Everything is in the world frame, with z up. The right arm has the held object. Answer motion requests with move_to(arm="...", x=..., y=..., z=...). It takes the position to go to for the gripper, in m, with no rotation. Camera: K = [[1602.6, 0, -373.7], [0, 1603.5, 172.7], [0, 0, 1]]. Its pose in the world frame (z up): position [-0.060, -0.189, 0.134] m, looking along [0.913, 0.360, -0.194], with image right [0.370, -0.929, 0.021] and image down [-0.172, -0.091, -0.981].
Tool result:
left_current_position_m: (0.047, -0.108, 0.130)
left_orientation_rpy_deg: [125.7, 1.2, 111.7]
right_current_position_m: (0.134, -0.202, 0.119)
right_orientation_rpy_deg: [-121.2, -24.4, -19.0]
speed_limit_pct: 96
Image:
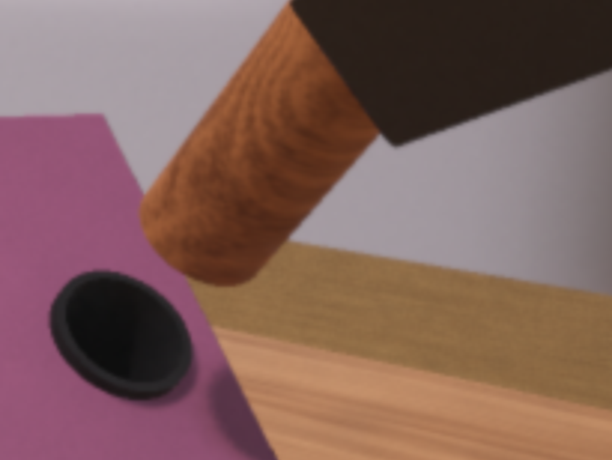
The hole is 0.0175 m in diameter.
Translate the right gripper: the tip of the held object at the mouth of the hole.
move_to(arm="right", x=0.145, y=-0.193, z=0.103)
